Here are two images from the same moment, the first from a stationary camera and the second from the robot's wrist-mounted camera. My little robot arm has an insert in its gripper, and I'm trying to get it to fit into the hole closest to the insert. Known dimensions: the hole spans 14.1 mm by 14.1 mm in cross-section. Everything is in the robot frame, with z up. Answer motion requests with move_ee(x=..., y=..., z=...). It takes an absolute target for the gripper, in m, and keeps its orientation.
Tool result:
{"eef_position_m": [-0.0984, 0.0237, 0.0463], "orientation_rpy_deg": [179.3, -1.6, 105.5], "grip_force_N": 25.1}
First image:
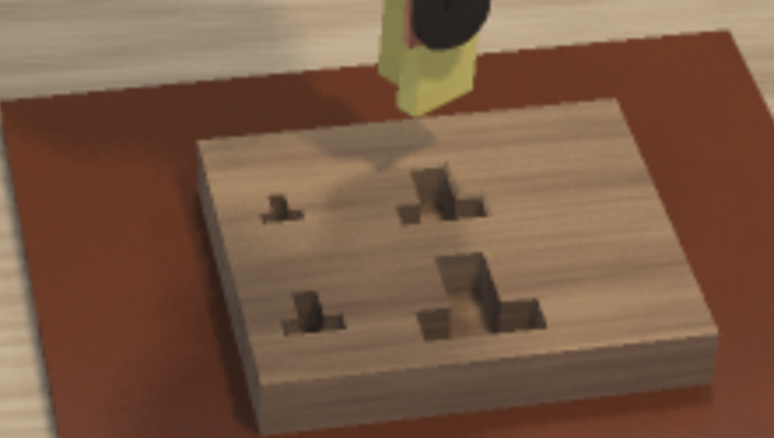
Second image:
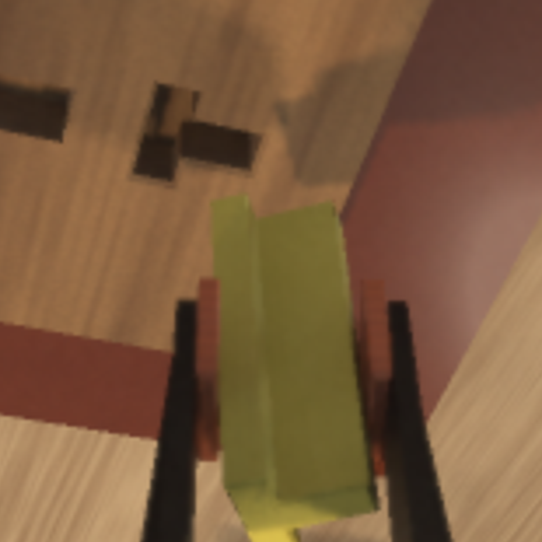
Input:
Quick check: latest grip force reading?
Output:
25.1 N
